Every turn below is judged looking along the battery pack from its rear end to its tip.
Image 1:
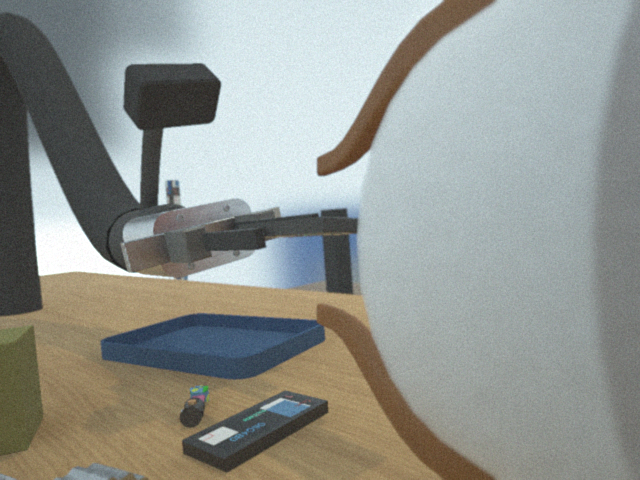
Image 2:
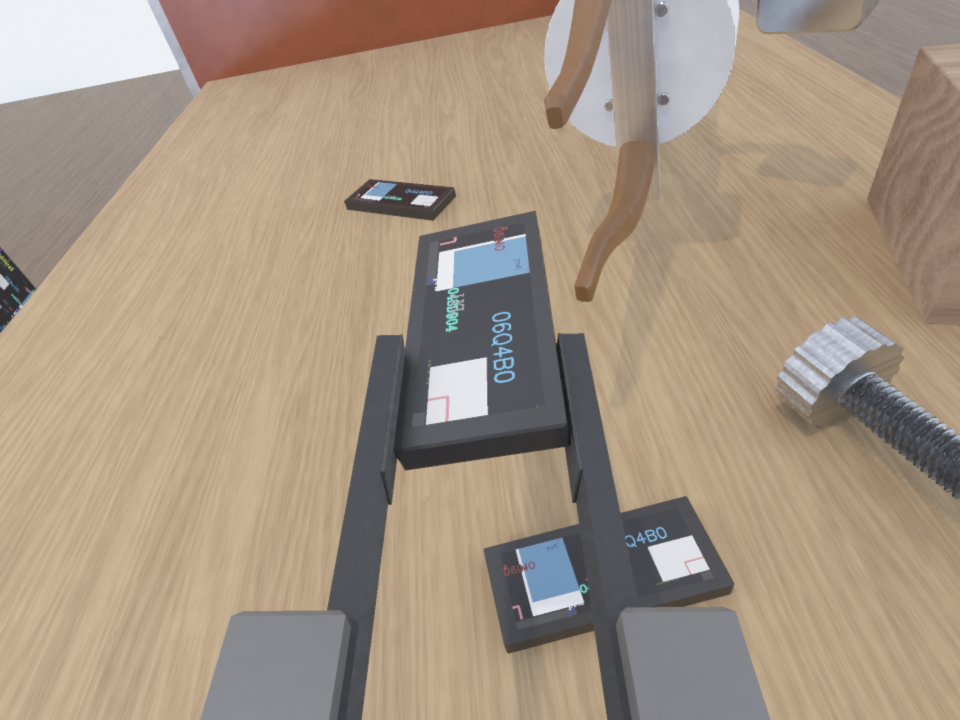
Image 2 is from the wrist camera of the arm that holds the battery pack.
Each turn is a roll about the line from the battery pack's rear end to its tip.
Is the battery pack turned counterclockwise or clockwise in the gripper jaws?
Counterclockwise
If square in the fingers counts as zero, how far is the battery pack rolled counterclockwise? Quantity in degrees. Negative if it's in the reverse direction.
13
